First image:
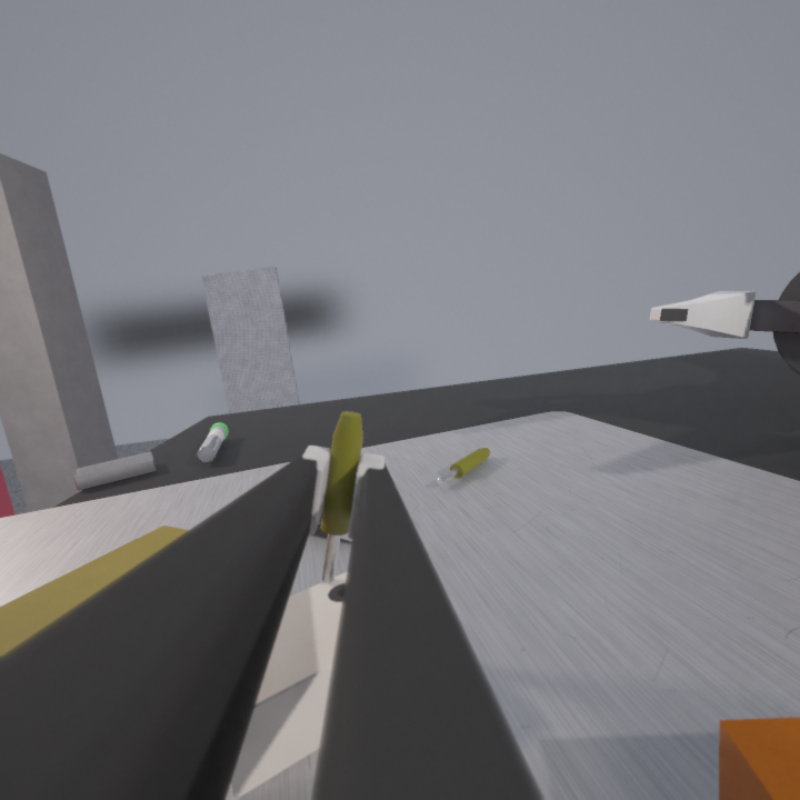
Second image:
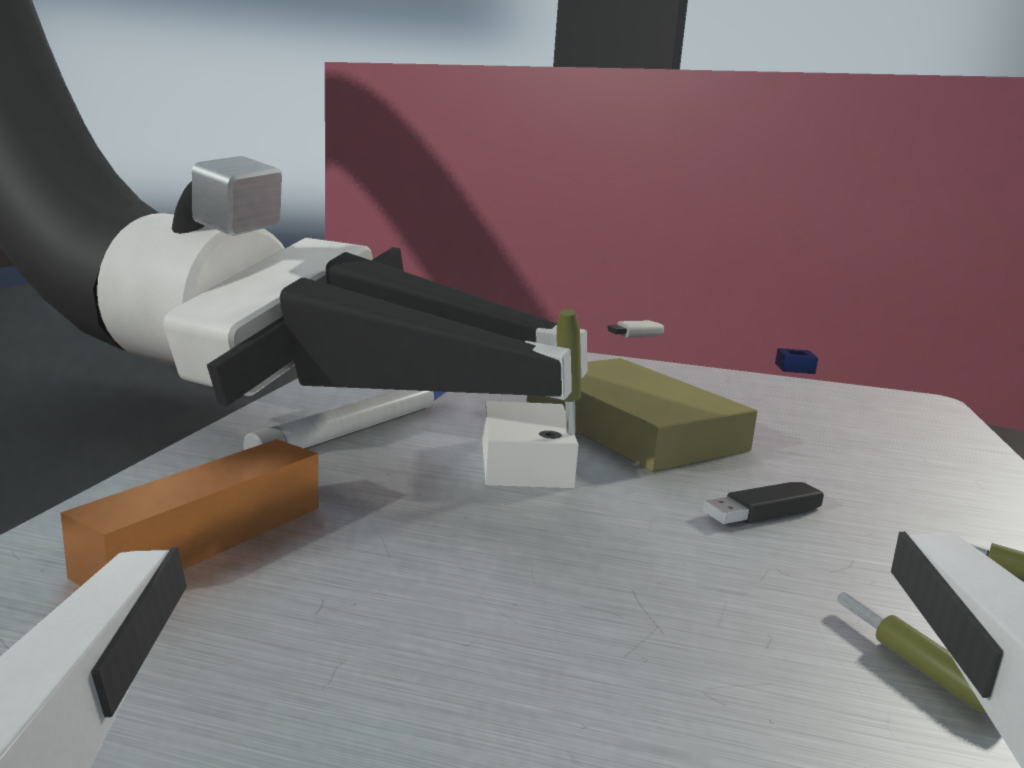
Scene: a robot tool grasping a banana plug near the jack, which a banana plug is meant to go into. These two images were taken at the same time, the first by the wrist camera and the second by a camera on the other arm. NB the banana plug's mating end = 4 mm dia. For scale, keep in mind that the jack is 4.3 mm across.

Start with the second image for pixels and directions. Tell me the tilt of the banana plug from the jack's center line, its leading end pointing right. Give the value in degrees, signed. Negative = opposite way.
6
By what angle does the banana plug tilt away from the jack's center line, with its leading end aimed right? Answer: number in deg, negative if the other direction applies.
6
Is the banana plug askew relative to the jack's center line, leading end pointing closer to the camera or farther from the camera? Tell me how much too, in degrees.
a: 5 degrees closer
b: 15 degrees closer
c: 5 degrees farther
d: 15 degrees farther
d
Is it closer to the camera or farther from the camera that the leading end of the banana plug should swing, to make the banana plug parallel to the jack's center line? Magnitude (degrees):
closer, 15 degrees
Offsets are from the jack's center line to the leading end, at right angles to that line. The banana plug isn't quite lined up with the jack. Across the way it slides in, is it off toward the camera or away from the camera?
away
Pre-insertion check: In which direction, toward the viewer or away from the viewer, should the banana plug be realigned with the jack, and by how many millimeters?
Toward the viewer, 3 mm
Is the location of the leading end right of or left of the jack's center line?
right
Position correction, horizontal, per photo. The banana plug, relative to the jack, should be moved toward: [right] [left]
Left
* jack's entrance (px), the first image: x=343, y=592
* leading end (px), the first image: x=327, y=580
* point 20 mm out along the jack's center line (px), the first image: x=333, y=531
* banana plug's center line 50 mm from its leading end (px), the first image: x=349, y=430
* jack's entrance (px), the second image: x=550, y=434
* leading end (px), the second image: x=571, y=432
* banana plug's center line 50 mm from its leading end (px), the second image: x=567, y=324
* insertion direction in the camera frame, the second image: [-0.07, 0.96, 0.28]
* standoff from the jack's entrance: 1 mm
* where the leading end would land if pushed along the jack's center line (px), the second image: x=570, y=434
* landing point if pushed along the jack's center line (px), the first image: x=328, y=582
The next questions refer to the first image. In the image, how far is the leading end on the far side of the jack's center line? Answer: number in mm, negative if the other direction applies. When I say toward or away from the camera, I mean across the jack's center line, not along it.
8
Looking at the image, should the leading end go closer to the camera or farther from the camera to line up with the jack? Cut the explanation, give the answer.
closer
